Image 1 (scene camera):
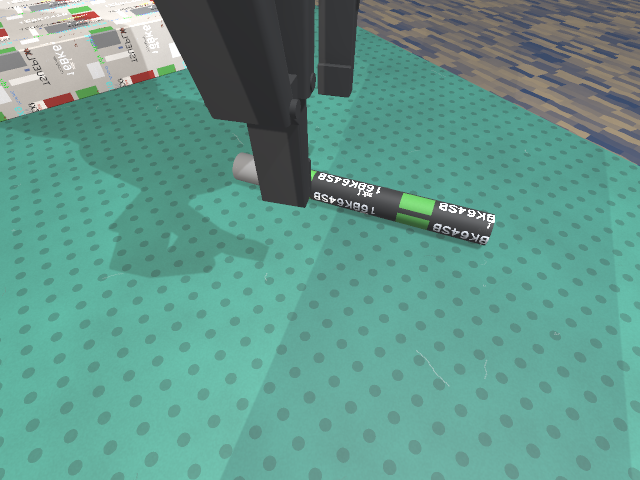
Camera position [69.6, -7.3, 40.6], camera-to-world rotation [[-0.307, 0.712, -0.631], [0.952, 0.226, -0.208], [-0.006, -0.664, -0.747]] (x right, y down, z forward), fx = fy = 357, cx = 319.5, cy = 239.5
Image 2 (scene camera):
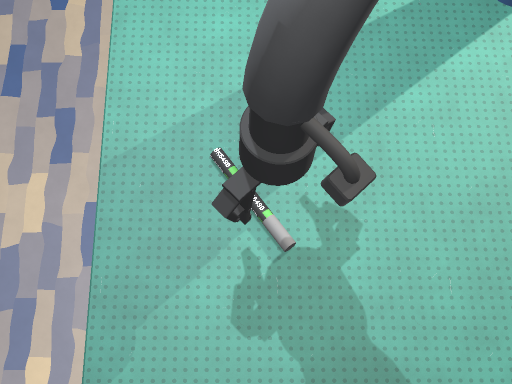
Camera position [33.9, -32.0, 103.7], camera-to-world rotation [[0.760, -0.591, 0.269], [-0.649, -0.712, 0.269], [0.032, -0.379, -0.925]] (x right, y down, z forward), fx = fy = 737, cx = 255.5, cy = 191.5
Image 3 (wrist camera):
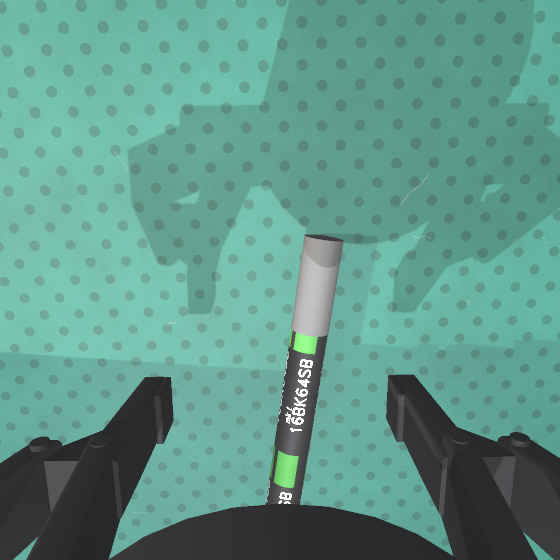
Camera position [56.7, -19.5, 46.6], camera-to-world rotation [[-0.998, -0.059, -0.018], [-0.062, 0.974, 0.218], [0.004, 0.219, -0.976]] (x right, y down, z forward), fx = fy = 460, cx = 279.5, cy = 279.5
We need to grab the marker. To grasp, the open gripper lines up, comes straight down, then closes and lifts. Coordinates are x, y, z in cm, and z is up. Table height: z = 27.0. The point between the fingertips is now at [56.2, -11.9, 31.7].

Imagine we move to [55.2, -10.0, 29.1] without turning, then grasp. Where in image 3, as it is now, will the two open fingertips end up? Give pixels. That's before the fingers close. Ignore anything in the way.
[209, 412] and [389, 410]

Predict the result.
The fingers miss it, and close on air.
